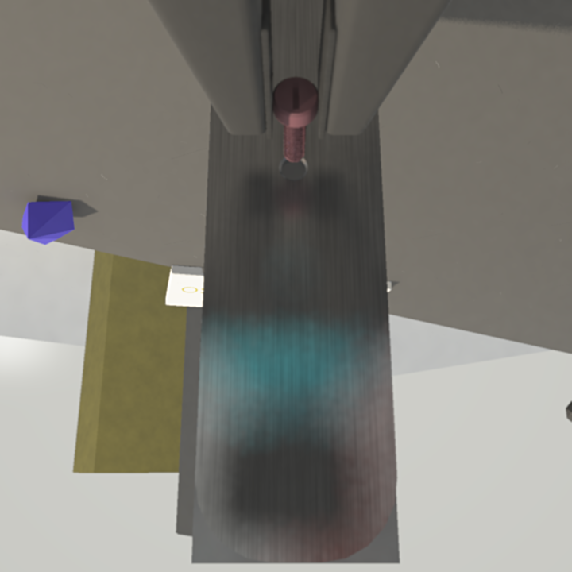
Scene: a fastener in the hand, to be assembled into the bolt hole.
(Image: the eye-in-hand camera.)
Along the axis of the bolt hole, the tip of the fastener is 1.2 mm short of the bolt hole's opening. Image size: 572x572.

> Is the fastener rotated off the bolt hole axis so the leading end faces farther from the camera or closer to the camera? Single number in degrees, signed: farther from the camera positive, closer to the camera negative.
0
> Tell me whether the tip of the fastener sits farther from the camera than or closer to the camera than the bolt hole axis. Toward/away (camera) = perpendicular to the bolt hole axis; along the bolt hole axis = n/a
farther
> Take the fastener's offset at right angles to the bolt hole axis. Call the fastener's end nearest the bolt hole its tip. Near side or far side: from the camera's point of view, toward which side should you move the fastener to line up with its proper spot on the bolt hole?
Near side
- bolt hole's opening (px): (293, 167)
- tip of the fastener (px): (294, 153)
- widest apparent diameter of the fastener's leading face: 21 px
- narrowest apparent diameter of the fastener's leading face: 19 px
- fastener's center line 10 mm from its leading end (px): (295, 124)
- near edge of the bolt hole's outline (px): (293, 178)
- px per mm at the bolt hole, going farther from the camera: 4.7
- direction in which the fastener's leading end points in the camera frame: [0.00, 0.29, 0.96]
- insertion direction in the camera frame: [0.00, 0.29, 0.96]
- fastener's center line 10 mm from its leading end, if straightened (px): (295, 124)
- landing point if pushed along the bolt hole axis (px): (294, 156)
